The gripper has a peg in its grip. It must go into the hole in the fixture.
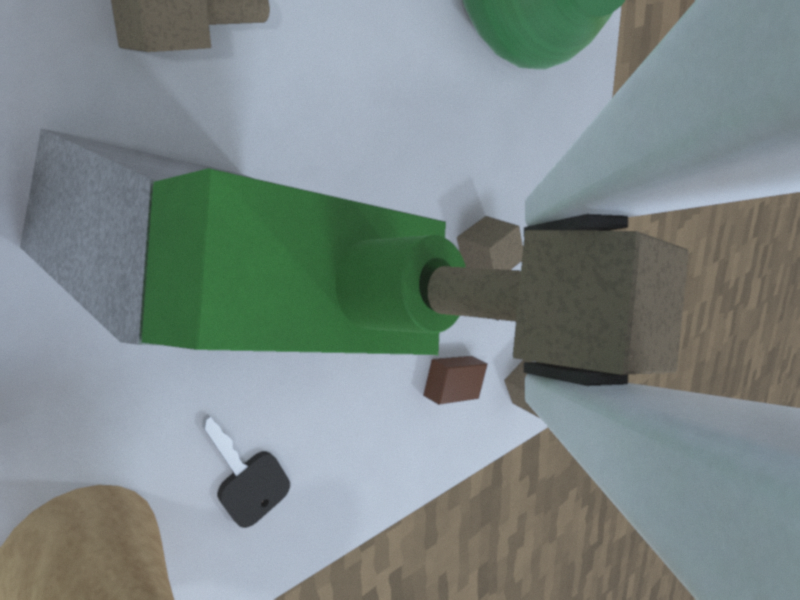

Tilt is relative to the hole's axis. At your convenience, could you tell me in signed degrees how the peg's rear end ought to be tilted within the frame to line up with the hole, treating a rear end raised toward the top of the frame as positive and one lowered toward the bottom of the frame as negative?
+3.4°
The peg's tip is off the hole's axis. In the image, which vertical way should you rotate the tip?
Down
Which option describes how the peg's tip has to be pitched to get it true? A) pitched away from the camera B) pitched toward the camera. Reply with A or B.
A
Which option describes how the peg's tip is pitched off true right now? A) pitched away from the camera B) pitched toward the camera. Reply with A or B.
B
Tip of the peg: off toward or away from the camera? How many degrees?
Toward, 4.0°
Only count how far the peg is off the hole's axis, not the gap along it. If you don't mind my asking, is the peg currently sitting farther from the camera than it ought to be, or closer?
closer
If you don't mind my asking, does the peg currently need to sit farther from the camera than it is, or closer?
farther
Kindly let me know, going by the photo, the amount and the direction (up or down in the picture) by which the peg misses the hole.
Down, 1 mm
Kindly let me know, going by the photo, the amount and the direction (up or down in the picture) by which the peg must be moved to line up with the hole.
Up, 1 mm
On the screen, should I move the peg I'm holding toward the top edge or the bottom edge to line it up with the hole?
top
